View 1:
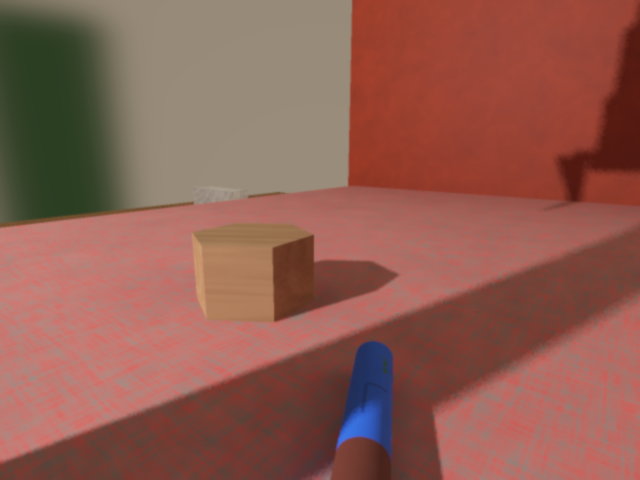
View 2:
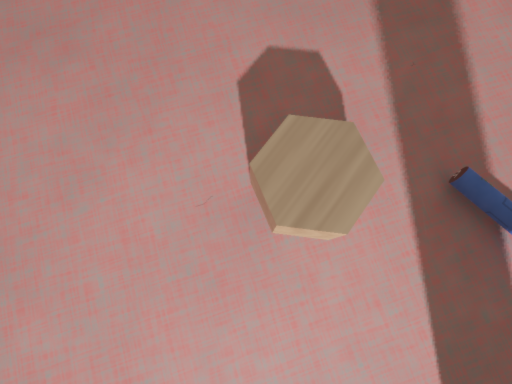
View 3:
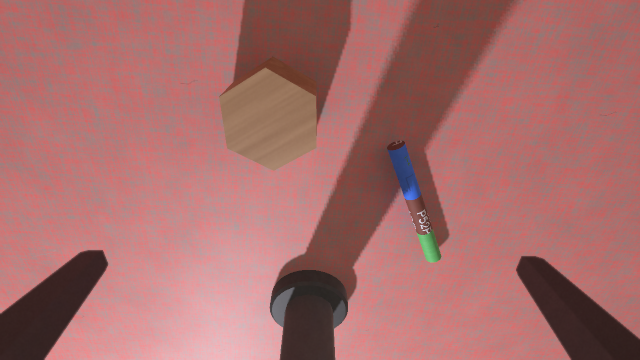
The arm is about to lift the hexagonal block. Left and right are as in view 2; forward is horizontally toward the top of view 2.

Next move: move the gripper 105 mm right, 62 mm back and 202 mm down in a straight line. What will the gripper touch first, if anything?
Nothing
